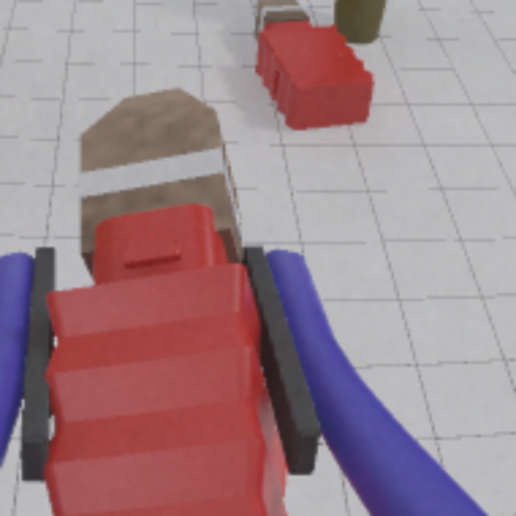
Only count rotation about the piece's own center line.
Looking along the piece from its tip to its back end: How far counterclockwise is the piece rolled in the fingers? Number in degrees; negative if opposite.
-15
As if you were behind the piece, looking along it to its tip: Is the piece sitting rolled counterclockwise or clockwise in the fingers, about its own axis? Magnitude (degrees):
Counterclockwise, 15 deg
